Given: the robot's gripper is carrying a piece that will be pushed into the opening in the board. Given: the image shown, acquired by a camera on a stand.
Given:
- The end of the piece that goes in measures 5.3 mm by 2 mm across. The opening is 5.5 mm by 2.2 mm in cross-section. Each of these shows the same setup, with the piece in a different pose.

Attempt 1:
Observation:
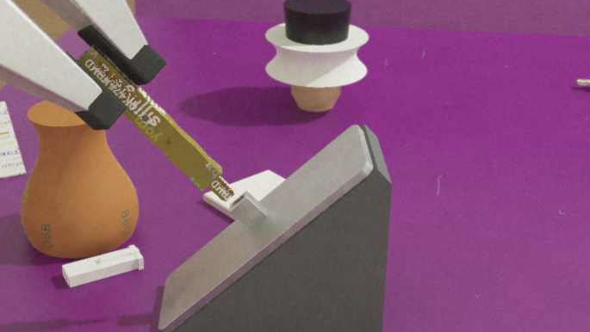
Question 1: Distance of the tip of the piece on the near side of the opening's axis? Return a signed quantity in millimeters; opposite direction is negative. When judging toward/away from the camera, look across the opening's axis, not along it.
-2
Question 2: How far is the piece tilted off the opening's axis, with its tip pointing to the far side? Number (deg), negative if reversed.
1
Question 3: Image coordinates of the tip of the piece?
(230, 197)
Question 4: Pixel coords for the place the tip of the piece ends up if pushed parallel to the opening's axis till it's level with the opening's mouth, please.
(234, 201)

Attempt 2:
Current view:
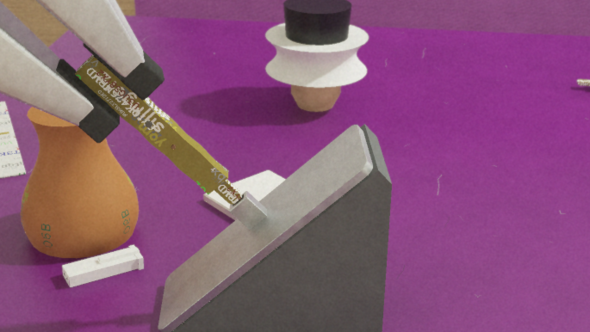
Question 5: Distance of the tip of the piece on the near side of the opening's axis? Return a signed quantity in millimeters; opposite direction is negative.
0
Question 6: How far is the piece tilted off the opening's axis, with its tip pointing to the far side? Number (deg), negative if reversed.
0
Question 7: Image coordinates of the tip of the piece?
(237, 200)
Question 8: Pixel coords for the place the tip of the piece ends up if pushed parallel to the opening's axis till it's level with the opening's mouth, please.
(237, 200)

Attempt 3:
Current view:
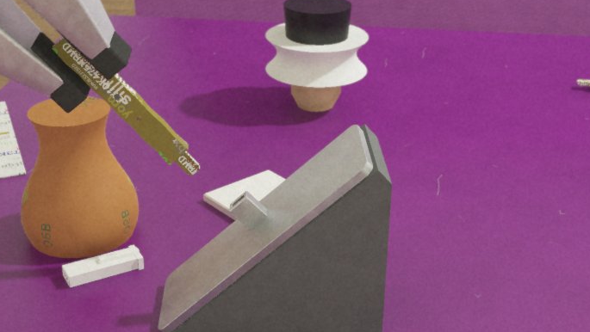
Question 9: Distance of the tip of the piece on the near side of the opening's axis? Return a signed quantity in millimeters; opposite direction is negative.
-34
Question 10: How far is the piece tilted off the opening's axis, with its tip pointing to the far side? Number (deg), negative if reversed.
-1
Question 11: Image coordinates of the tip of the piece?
(195, 171)
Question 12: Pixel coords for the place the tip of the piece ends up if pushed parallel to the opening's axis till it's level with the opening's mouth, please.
(210, 184)

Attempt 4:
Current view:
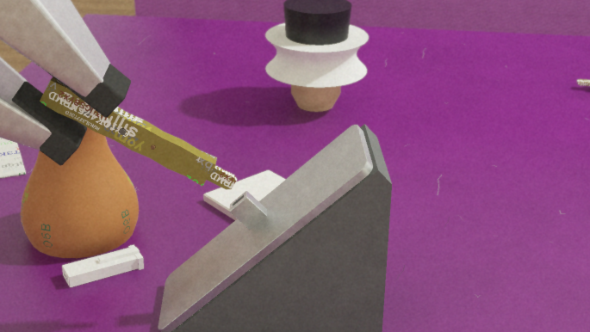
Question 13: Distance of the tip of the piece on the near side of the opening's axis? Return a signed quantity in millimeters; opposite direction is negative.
1
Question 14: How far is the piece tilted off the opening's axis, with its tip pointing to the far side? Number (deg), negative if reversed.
-10
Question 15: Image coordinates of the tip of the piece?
(234, 184)
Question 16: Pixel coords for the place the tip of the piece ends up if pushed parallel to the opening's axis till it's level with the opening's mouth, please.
(245, 194)

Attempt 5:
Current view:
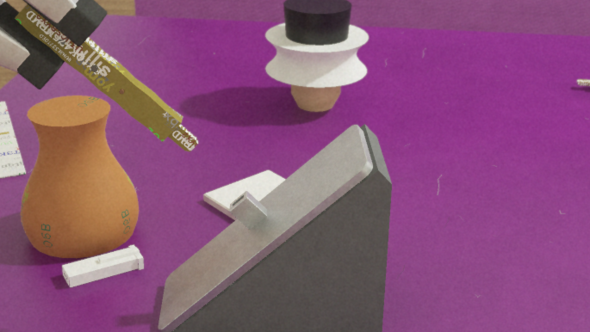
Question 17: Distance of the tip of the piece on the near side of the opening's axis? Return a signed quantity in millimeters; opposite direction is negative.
1
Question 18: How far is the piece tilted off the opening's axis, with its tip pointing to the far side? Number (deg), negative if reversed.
-3
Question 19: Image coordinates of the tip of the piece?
(194, 147)
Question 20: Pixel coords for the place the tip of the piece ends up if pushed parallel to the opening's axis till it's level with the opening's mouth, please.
(244, 194)

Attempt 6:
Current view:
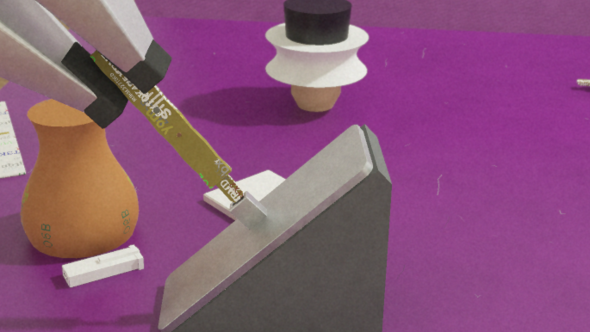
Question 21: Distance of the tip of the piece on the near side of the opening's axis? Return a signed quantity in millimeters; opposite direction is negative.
1
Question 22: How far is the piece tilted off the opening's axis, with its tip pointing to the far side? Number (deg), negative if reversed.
-12
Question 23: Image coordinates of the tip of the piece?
(239, 198)
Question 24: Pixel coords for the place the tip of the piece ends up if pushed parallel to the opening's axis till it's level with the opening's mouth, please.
(240, 199)
